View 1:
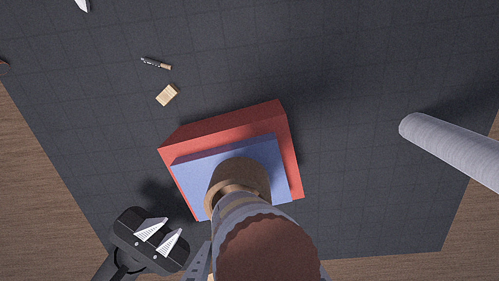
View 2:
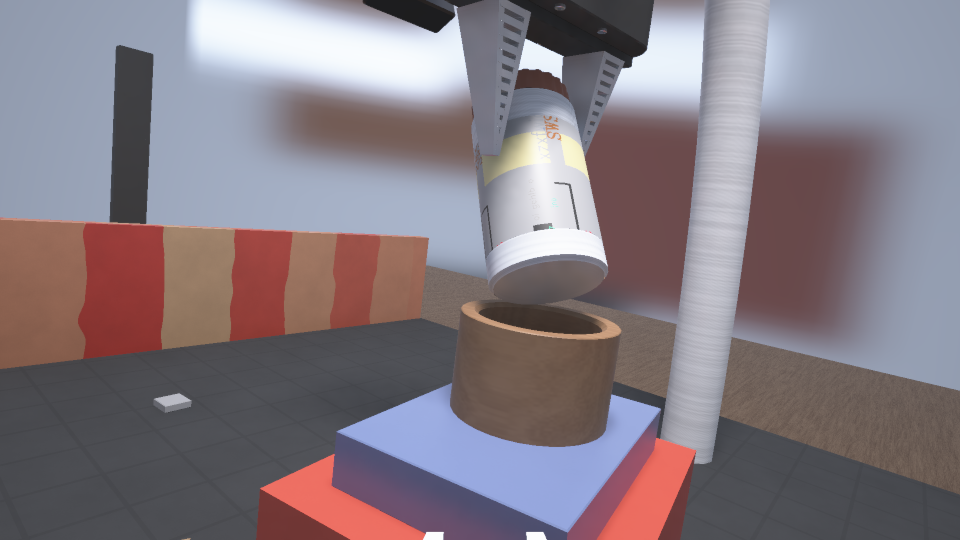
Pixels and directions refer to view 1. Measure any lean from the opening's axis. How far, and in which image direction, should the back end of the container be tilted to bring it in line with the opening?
9° to the left
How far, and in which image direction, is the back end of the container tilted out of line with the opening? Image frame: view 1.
9° to the right
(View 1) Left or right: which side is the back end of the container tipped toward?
Right
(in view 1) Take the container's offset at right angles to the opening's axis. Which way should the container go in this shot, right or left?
It should go left.
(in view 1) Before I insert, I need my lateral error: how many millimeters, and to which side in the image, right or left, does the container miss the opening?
2.6 mm, right
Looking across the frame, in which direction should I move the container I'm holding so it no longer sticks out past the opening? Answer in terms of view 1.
To the left.
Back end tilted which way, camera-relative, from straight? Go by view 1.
Toward the camera.
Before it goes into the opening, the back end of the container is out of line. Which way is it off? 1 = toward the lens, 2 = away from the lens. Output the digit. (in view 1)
1
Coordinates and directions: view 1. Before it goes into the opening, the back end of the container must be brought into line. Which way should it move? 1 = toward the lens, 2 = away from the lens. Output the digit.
2
